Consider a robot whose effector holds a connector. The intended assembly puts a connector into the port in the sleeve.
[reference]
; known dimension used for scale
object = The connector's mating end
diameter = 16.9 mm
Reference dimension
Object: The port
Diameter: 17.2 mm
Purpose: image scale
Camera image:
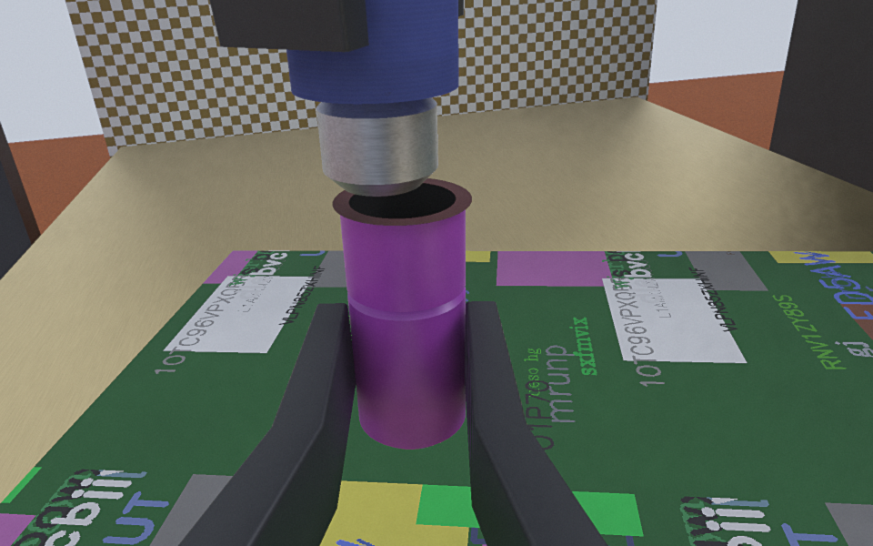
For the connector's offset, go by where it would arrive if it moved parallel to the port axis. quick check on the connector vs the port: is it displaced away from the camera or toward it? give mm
toward the camera, 5.7 mm
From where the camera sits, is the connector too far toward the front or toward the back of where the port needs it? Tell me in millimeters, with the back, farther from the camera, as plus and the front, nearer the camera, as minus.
-5.7 mm
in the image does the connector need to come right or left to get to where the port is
right
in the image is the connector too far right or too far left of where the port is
too far left
